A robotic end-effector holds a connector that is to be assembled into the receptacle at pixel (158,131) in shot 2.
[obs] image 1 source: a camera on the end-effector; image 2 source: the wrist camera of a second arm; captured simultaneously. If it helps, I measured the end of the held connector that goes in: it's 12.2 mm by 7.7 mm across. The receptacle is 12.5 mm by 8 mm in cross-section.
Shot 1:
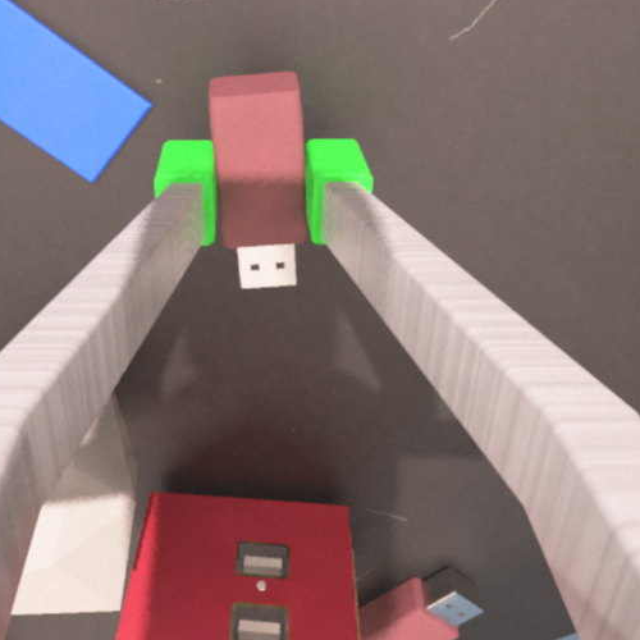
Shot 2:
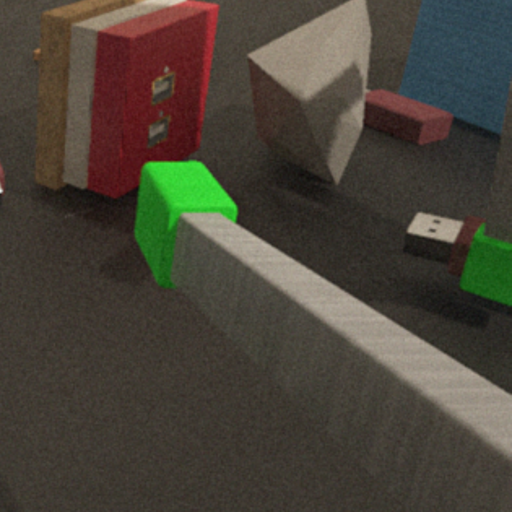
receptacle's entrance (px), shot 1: (262, 559)
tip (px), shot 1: (268, 276)
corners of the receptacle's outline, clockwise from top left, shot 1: (240, 543), (286, 547), (286, 576), (237, 572)
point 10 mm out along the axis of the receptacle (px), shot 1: (263, 534)
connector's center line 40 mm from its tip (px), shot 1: (255, 109)
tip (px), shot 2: (410, 232)
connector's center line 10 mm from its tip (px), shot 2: (450, 241)
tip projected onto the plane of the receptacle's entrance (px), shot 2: (155, 154)
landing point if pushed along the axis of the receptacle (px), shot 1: (264, 528)
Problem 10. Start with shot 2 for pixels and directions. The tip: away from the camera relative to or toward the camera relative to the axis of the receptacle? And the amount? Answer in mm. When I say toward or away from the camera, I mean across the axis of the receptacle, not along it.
away, 3.6 mm
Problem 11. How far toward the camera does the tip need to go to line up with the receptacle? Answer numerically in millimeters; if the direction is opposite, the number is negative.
3.6
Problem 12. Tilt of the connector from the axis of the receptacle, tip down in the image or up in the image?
down
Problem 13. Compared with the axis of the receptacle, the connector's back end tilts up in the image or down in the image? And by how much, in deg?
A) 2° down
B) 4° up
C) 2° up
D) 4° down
B
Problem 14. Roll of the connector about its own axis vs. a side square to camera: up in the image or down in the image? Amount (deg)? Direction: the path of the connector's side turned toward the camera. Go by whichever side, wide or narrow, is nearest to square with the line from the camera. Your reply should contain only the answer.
down, 31°
